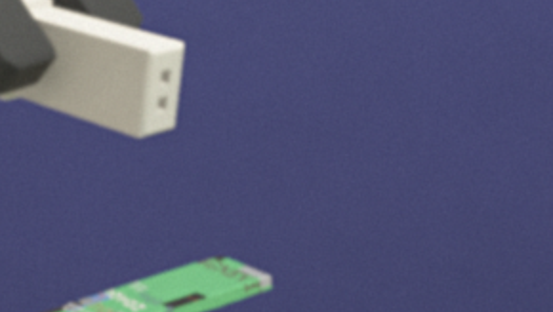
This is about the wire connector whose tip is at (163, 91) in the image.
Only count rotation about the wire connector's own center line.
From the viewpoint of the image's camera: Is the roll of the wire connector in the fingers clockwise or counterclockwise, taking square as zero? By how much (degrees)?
clockwise, 5.3°
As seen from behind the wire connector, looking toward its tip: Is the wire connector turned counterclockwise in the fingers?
yes
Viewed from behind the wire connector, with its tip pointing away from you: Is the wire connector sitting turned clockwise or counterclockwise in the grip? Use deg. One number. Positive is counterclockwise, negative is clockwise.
5.3
